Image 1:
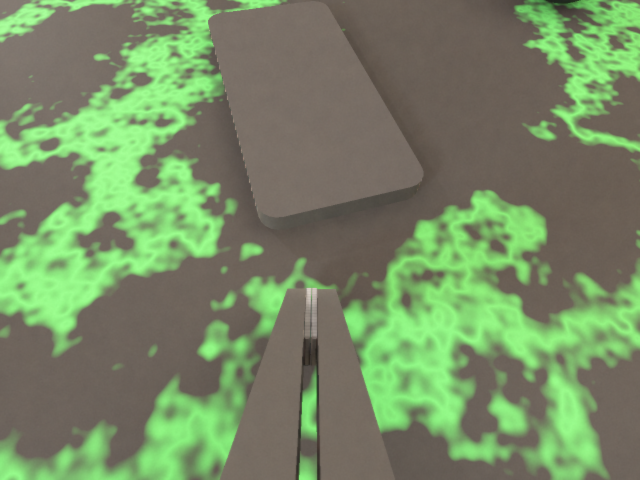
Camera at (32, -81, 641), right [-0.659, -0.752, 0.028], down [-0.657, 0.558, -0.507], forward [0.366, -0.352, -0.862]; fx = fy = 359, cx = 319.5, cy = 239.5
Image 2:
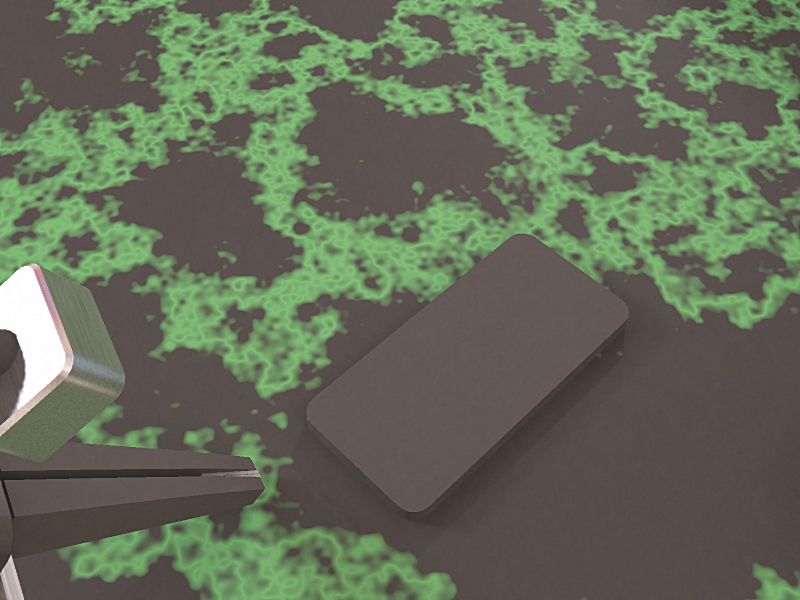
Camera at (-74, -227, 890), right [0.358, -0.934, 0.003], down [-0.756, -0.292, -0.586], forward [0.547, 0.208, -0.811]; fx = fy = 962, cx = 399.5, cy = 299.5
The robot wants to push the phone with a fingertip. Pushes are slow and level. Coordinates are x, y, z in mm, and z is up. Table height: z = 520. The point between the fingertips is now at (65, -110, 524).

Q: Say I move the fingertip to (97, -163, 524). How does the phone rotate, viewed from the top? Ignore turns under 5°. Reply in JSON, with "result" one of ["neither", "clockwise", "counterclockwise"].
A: {"result": "counterclockwise"}

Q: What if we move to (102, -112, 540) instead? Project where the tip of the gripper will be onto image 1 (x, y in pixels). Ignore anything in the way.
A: (246, 202)
